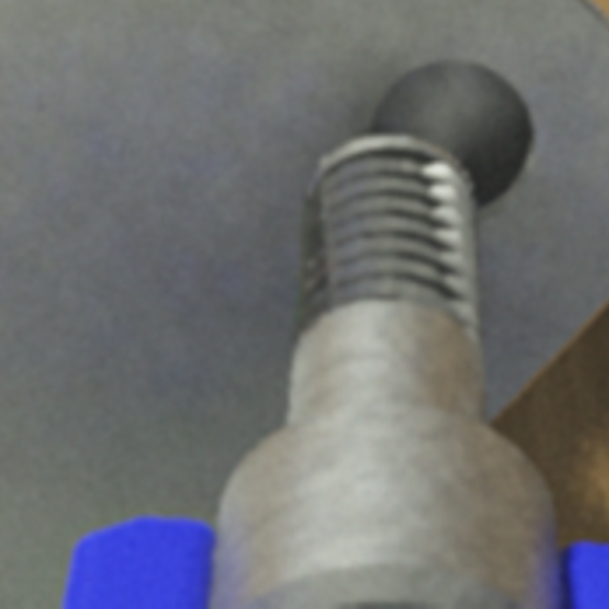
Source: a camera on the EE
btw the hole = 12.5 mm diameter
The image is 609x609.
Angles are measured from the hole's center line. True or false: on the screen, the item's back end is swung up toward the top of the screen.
False

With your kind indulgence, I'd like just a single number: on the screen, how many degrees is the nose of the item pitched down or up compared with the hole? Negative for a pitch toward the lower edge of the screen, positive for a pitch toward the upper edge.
+27°

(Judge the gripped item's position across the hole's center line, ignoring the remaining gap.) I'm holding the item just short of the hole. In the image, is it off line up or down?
down

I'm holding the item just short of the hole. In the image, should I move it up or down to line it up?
up

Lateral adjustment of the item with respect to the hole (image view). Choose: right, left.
Right

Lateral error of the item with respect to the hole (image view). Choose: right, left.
Left

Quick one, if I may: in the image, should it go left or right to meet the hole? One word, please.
right
